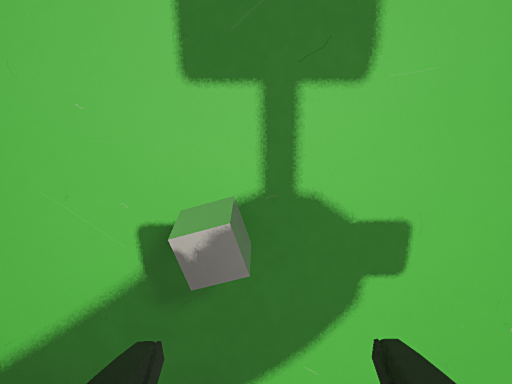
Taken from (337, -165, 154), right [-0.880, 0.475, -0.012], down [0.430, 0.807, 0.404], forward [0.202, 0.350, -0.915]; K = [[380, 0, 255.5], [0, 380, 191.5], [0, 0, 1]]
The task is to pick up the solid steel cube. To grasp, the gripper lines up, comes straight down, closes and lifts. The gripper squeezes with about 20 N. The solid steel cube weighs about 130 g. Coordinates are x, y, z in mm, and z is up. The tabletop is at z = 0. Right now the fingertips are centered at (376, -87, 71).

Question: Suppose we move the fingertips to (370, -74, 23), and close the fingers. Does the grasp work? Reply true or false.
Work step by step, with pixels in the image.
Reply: Open fingertips: (221, 274) and (368, 272)
Their height above the table: 23 mm
Way in: a finger hits the solid steel cube at (219, 271).
Answer: false

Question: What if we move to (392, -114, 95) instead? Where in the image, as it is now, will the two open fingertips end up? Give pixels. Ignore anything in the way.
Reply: (9, 378) and (286, 375)

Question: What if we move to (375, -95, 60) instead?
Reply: (161, 305) and (357, 303)

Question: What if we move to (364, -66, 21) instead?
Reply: (241, 280) and (385, 278)

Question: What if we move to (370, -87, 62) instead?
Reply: (188, 318) and (384, 316)

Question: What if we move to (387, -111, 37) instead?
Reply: (124, 242) and (294, 239)
